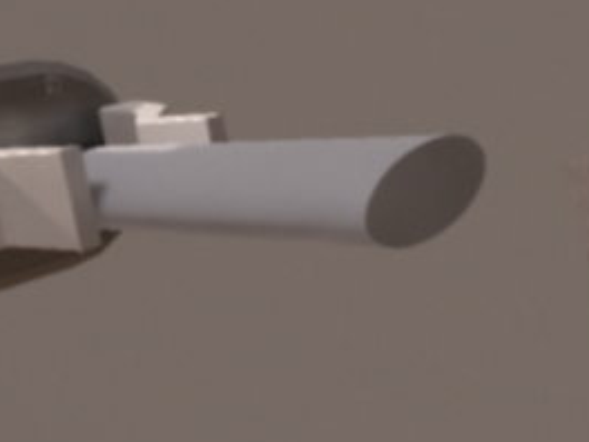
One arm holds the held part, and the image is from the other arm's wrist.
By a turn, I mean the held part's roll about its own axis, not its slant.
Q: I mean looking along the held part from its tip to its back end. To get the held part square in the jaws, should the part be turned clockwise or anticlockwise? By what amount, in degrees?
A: clockwise, 8°

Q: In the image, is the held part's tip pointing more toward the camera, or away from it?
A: toward

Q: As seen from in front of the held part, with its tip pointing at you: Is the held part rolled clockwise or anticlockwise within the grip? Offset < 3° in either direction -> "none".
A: anticlockwise
